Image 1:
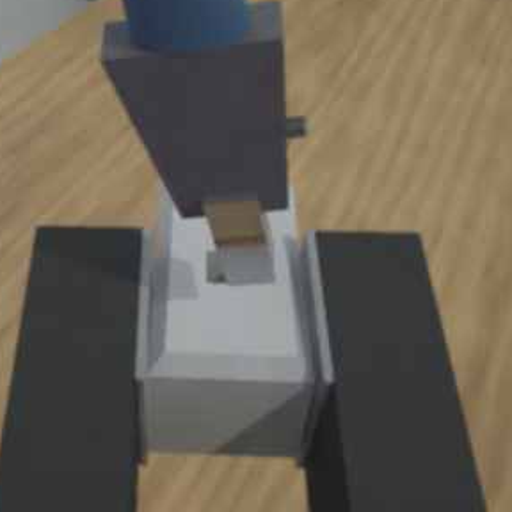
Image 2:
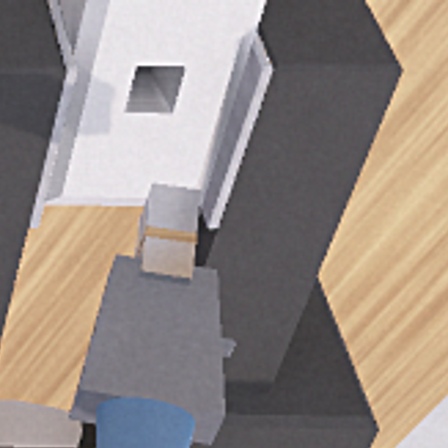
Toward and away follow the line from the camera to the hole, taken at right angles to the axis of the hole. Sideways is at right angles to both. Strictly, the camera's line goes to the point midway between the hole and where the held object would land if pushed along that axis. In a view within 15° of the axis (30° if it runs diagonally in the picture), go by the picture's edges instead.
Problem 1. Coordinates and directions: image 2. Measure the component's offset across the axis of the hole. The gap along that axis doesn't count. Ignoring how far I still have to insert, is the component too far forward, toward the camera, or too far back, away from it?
It's too far back.
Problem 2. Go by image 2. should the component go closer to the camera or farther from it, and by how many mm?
closer to the camera, 7 mm
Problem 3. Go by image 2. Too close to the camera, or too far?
Too far.
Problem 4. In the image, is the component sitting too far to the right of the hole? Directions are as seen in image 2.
No
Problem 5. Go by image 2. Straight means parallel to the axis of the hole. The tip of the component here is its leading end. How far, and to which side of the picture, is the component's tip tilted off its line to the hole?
17° to the right
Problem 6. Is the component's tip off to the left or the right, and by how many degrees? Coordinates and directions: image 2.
The right, 17°
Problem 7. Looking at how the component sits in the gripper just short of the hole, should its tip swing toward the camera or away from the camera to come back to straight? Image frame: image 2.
Its tip should swing 2° away from the camera.
